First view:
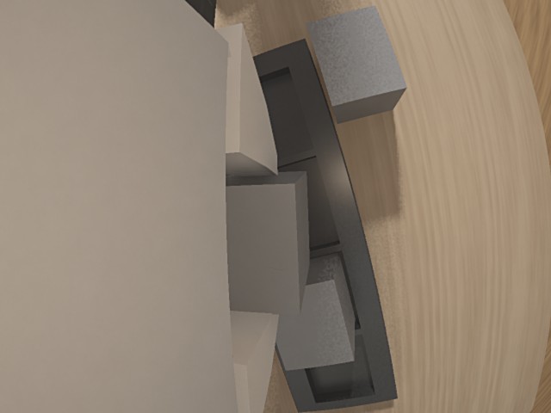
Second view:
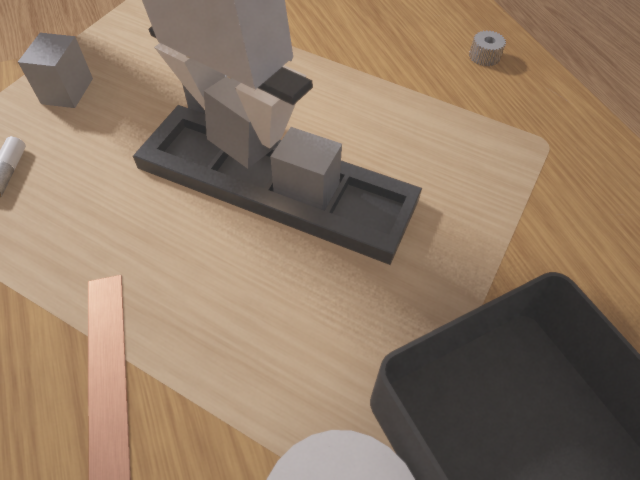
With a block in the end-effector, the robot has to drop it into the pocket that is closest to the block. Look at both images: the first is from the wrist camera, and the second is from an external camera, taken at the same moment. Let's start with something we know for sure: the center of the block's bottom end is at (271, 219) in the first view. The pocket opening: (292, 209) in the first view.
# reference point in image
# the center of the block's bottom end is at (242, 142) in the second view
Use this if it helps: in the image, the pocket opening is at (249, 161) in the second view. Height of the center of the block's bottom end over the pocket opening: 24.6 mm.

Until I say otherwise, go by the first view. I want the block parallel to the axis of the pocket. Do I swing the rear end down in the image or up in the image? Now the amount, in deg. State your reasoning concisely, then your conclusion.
Leading end at (271, 219)
30 mm back along its center line: (254, 240)
If it were straight, that would be at (247, 232)
The difference has a component of 8.0 px down in the image
At about 3.03 px/mm, that's 8.0 / 3.03 = 2.6 mm
Its rear end leans asin(2.6 / 30) = 5° that way, so its leading end points up in the image
Final answer: 5° up
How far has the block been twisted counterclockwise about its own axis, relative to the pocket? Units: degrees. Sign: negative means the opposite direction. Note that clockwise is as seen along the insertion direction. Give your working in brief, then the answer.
Across its leading end, its midline runs from (235, 219) to (308, 218)
Matched to the pocket, that would run from (237, 228) to (306, 209)
So it's rolled about 14° clockwise
Final answer: -14
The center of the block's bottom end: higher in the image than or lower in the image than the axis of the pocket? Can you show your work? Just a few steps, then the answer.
Leading end at (271, 219), pocket at (292, 209)
Gap along the axis ≈ 24.6 mm
Pushed straight in, it lands at (283, 212)
Its miss has a component of 2.7 px down in the image
Scale that way ≈ 2.02 px/mm
Offset = 2.7 / 2.02 = 1.3 mm
Final answer: Lower
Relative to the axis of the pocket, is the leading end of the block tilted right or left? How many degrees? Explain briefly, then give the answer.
Leading end at (271, 219)
30 mm back along its center line: (254, 240)
If it were straight, that would be at (247, 232)
The difference has a component of 6.4 px right
At about 2.94 px/mm, that's 6.4 / 2.94 = 2.2 mm
Its rear end leans asin(2.2 / 30) = 4° that way, so its leading end points left
Final answer: 4° left
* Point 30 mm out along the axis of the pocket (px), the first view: (278, 218)
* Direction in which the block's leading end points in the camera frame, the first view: [0.15, -0.19, 0.97]
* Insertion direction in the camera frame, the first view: [0.22, -0.10, 0.97]
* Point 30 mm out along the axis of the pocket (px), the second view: (244, 132)
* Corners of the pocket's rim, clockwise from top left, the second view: (235, 136), (286, 154), (264, 188), (210, 168)
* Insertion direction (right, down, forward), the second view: [0.00, 0.56, 0.83]
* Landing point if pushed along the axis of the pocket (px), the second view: (246, 165)
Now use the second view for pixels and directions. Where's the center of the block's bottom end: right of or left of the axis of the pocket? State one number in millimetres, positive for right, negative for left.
-2.5
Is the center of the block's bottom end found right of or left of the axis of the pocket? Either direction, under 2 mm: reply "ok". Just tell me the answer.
Left
